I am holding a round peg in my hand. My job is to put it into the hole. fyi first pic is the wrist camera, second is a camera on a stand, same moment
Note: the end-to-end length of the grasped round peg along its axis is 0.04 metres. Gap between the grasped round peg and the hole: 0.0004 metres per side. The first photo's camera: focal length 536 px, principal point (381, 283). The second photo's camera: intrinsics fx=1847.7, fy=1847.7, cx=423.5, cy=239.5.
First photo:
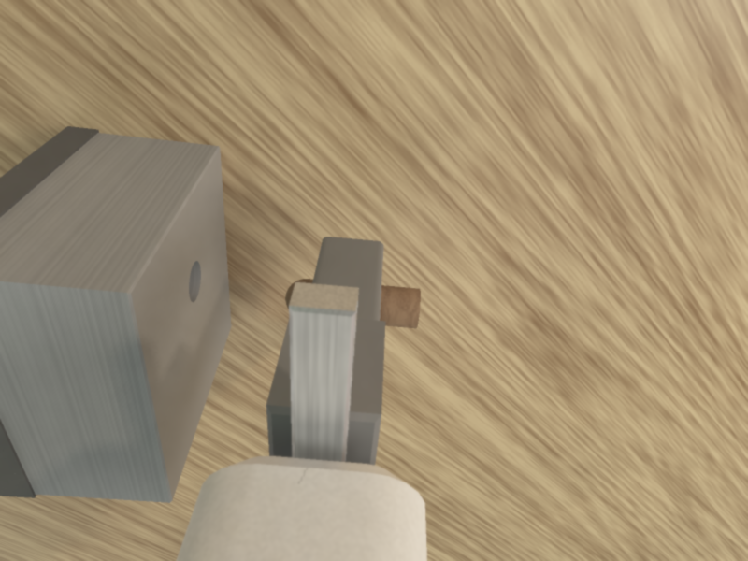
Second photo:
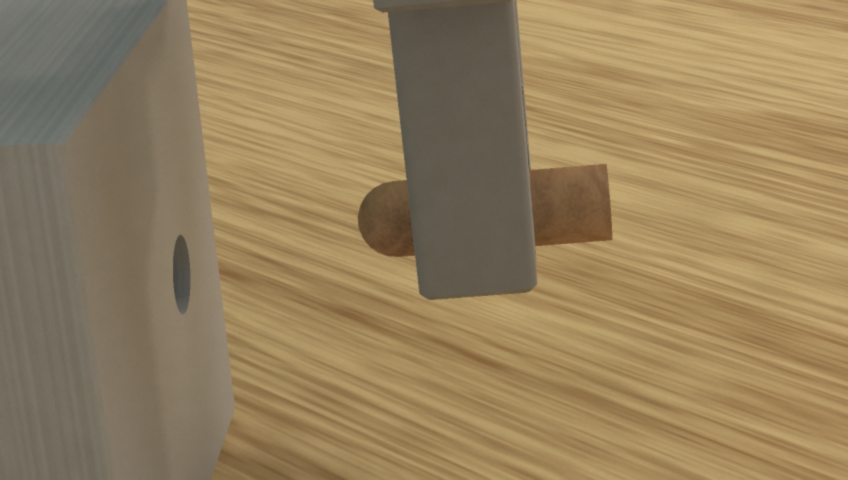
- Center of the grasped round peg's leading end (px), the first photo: (286, 296)
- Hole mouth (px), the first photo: (195, 281)
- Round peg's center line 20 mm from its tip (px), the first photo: (352, 302)
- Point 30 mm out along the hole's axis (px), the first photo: (292, 290)
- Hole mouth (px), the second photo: (181, 274)
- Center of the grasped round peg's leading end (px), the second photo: (358, 222)
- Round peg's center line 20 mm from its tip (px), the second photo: (484, 211)
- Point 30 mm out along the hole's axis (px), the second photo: (367, 268)
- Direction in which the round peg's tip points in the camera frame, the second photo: [-0.99, 0.08, 0.07]
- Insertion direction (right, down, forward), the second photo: [-1.00, 0.03, 0.09]
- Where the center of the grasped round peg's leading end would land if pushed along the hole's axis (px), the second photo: (180, 228)
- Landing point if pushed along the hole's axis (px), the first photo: (187, 287)
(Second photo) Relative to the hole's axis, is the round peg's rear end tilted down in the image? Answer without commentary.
No
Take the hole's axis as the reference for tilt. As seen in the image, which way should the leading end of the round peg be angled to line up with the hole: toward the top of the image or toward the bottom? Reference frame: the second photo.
top
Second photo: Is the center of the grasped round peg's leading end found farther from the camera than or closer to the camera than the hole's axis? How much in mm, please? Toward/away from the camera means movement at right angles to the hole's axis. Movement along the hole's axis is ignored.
0.2 mm closer
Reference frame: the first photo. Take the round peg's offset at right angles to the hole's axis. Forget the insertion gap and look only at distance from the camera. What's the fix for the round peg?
Move it away from the camera.
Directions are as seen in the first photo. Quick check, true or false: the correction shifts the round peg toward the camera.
False
